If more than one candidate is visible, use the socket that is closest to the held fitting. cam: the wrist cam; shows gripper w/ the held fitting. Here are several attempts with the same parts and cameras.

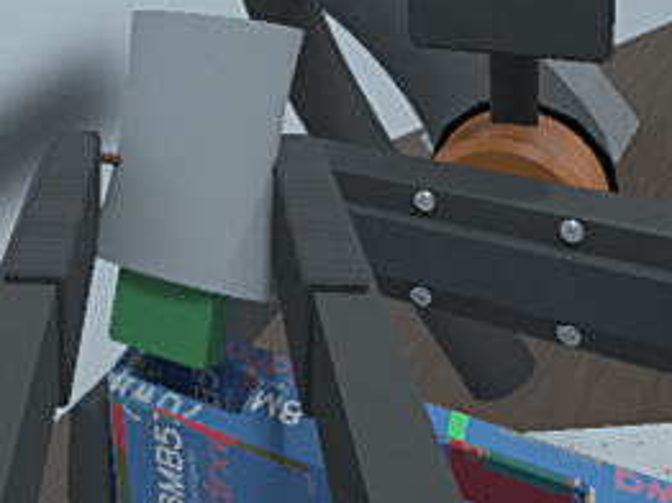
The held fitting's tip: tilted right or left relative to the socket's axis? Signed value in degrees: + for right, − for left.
-13.1

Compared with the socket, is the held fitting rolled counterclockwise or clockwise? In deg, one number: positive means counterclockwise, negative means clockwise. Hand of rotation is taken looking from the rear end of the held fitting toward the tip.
0.4

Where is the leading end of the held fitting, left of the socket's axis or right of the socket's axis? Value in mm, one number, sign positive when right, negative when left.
-4.7

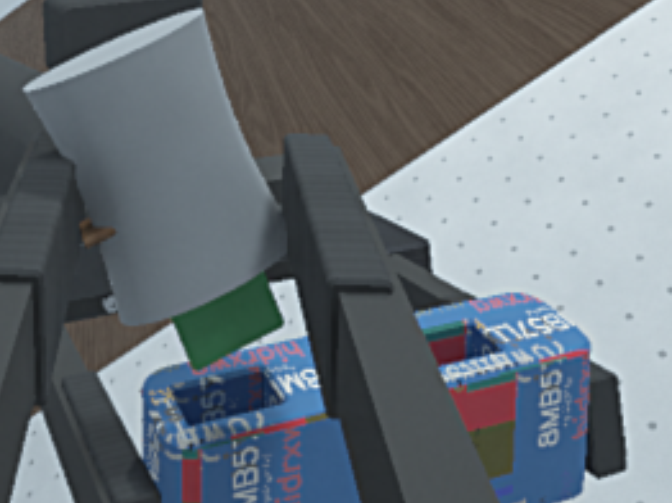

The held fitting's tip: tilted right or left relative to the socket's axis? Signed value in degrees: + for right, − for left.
21.9

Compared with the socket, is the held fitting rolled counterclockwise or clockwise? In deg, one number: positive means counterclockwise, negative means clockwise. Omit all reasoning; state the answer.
-6.5

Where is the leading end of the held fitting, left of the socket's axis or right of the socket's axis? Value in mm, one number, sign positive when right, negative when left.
1.0

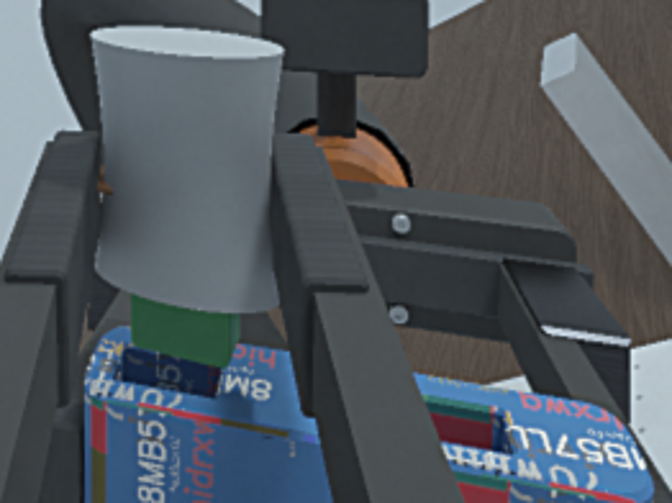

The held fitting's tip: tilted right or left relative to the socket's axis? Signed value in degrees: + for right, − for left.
1.0

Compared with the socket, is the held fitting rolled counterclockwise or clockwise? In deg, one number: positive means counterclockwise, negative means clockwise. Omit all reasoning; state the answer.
-6.8

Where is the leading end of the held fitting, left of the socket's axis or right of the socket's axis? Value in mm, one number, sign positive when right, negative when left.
2.7

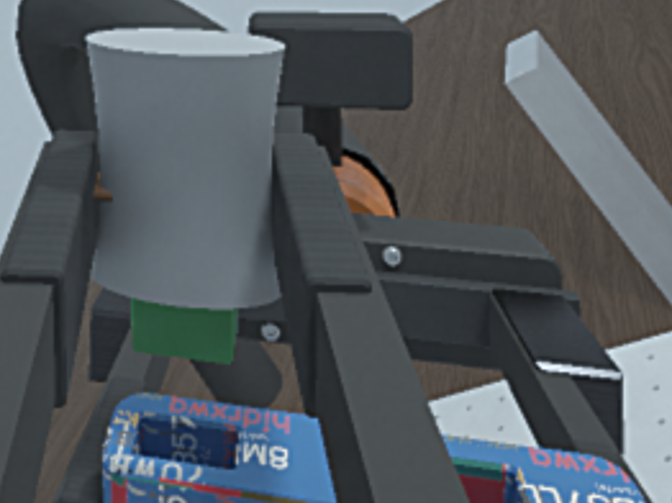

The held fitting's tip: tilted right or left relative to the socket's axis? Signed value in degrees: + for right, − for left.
0.0

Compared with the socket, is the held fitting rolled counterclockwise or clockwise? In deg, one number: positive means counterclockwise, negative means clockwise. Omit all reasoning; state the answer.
0.0

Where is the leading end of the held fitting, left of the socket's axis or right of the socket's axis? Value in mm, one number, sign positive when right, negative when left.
0.0

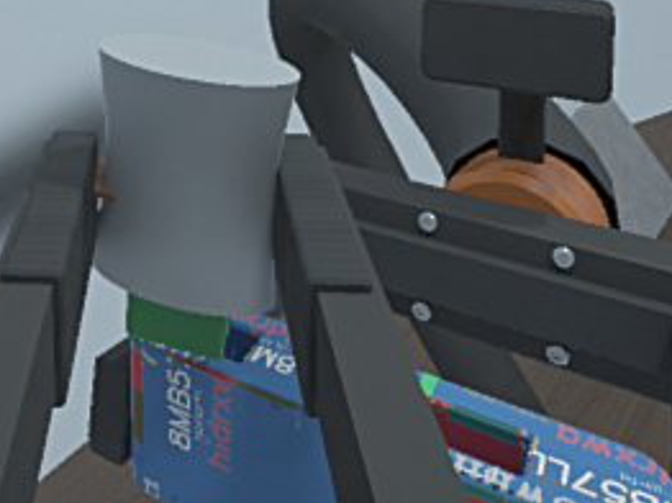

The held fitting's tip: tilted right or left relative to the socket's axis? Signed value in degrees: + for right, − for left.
-3.7

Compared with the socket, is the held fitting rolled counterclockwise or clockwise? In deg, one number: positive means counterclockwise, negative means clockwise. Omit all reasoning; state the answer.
15.9

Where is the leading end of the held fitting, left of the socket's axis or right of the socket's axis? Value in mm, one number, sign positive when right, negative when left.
-4.9

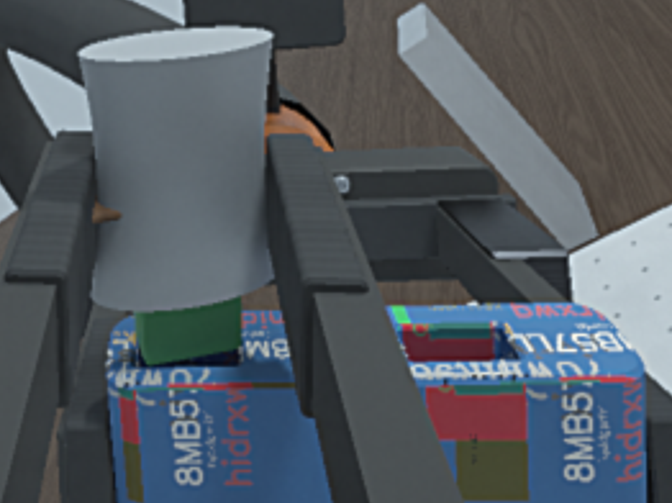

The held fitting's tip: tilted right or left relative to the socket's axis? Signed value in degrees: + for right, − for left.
-1.8

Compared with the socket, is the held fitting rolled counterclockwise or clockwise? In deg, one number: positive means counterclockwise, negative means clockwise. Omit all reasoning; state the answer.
16.0

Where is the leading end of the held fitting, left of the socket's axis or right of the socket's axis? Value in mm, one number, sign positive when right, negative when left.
0.2

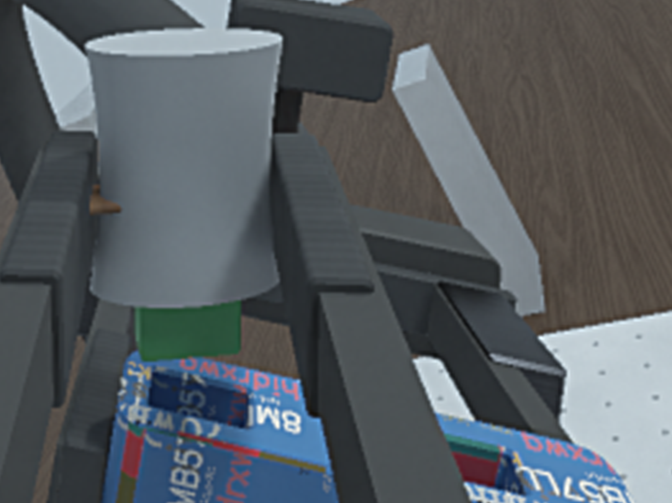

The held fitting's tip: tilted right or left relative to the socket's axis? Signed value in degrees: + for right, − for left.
9.5

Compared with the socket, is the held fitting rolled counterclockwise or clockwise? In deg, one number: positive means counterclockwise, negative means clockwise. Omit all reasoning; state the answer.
13.8

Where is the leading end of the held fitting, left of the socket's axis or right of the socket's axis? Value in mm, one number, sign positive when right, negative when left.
-3.5

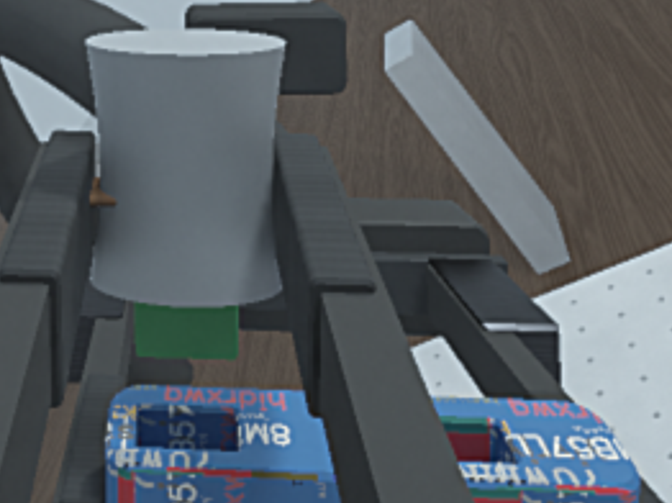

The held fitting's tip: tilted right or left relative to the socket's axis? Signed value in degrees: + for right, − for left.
0.0

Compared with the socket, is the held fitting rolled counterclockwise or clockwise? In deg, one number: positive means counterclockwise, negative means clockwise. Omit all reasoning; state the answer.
0.0

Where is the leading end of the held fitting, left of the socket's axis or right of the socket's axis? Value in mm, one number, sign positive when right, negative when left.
0.0
